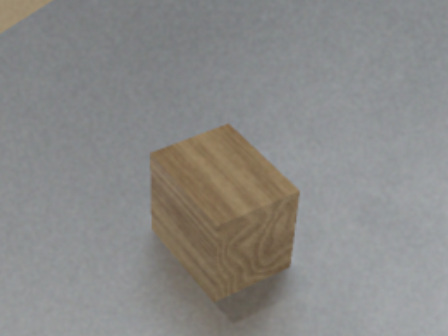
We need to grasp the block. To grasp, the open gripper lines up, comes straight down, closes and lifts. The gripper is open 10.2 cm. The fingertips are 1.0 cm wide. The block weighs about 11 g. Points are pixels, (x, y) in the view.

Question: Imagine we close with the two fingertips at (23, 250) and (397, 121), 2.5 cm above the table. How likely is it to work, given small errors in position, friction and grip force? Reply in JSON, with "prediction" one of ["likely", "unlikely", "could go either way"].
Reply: {"prediction": "could go either way"}
